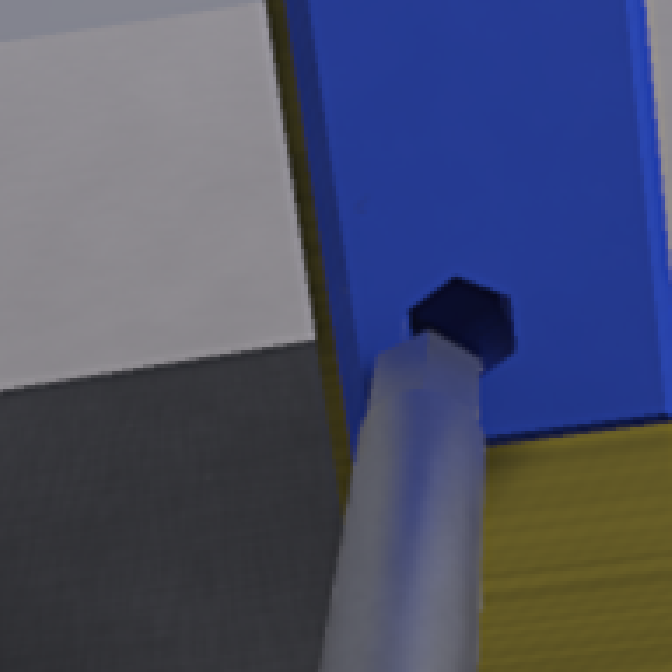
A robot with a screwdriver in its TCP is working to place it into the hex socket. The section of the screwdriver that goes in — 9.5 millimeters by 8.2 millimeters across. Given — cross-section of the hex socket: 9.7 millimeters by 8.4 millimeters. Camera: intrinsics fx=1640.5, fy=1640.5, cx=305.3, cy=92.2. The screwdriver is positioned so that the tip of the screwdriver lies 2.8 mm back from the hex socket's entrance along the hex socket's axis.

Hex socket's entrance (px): (462, 330)
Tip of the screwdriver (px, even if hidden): (428, 379)
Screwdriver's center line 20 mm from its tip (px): (414, 521)
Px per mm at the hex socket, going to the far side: 11.4
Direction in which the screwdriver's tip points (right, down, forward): [0.12, -0.33, 0.94]
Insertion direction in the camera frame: [0.00, -0.24, 0.97]
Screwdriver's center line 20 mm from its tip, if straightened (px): (450, 498)
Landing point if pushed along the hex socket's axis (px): (426, 365)
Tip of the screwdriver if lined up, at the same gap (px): (465, 343)
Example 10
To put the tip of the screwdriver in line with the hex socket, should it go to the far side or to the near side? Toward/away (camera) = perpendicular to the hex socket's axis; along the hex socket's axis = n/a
Near side
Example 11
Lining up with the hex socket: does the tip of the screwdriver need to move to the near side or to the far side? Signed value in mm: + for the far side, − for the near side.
-2.4
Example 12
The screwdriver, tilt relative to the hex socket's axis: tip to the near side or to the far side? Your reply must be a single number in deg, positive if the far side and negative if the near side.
-4
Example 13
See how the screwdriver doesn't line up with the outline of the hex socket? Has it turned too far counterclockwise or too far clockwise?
clockwise
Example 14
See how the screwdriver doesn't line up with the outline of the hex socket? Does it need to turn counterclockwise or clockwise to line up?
counterclockwise
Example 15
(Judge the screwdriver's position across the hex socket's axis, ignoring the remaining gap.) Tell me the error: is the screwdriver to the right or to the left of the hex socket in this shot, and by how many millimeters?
To the left, 3.5 millimeters
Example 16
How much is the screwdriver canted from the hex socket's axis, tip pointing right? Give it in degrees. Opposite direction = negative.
+8
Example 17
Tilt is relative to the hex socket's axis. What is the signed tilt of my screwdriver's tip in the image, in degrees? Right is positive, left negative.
8°
